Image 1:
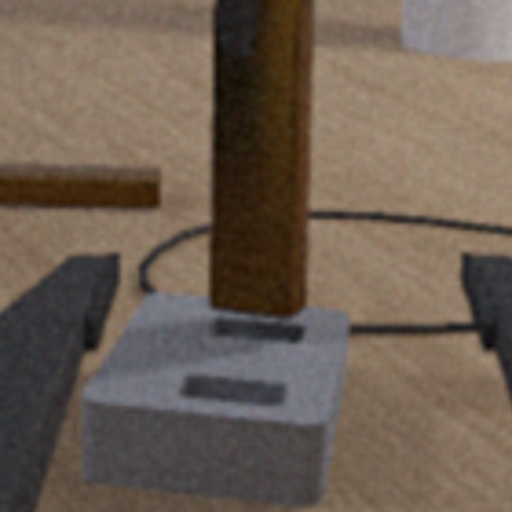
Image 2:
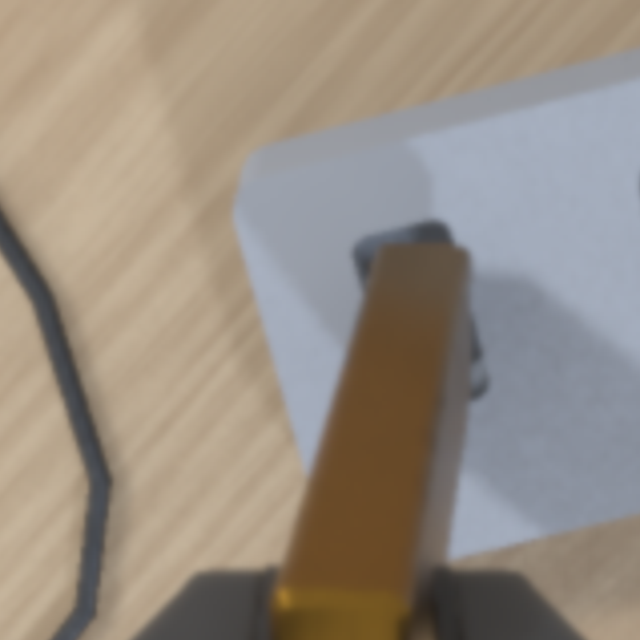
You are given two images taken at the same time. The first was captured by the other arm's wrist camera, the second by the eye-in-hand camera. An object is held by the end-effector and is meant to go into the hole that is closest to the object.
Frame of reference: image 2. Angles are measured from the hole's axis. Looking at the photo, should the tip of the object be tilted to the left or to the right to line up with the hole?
To the left.
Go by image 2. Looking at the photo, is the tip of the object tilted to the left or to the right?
To the right.
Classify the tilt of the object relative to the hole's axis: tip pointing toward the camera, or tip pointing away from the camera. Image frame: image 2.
Toward
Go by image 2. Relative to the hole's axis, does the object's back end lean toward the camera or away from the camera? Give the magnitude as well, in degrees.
Away, 4°
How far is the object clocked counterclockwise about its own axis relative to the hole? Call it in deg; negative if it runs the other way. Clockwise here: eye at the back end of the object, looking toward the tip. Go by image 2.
-15
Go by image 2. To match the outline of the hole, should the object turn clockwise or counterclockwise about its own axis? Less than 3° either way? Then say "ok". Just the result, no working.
Counterclockwise
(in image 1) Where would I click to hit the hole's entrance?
(256, 329)
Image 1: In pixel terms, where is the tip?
(257, 311)
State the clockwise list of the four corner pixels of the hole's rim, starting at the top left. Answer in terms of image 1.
(214, 316), (306, 325), (301, 344), (205, 334)
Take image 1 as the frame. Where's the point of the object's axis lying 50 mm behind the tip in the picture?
(263, 53)
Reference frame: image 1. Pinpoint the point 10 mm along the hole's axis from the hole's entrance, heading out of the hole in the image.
(259, 281)
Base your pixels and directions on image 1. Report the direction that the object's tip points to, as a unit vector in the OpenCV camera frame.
[-0.03, 0.99, 0.14]
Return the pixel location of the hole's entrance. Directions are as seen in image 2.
(421, 319)
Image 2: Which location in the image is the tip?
(423, 330)
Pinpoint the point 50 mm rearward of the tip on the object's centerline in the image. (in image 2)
(373, 564)
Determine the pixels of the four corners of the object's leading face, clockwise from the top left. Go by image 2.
(384, 248), (463, 250), (461, 411), (384, 408)
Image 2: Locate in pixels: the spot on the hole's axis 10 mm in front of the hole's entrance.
(424, 349)
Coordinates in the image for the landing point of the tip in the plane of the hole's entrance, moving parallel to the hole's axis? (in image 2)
(422, 319)
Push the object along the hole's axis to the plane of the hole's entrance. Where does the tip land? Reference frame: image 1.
(256, 329)
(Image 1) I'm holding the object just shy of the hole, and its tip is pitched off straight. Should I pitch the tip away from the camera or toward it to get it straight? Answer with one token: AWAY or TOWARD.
AWAY
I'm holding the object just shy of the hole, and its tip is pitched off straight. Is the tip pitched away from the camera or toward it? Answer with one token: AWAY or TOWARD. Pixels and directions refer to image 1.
TOWARD
